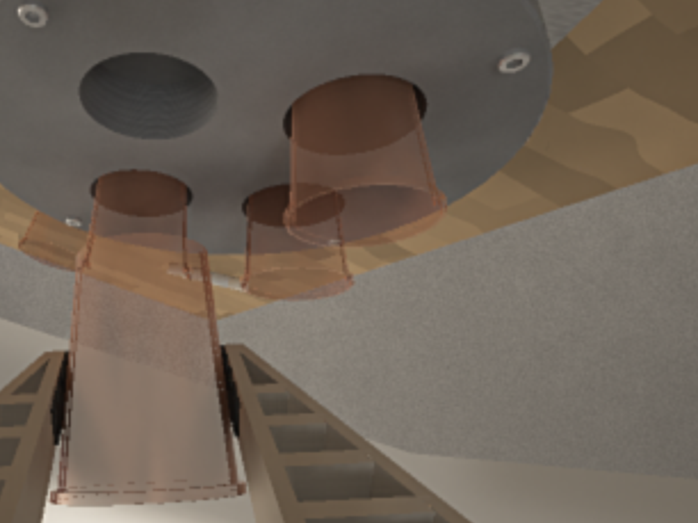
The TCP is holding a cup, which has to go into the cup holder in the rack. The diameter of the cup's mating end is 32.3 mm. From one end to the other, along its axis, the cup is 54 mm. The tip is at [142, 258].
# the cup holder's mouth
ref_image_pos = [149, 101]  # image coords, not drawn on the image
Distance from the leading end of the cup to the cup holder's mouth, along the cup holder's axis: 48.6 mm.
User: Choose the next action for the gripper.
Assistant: Swing the cup's back end 5 degrees left, pivoting on its tip. Then slide it straight in.

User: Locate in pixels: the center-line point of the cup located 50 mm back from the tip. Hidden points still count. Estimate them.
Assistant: [148, 477]

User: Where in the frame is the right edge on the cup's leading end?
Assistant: [206, 257]

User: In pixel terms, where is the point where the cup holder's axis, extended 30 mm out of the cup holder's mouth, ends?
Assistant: [142, 194]

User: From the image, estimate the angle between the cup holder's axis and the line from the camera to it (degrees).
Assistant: 53 degrees

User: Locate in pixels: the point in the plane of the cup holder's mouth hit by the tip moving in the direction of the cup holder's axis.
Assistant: [153, 97]

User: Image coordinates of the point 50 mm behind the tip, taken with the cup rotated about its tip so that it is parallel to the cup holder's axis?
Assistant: [127, 477]

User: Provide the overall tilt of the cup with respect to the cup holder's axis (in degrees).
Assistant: 5 degrees

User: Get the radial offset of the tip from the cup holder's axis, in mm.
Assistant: 2 mm
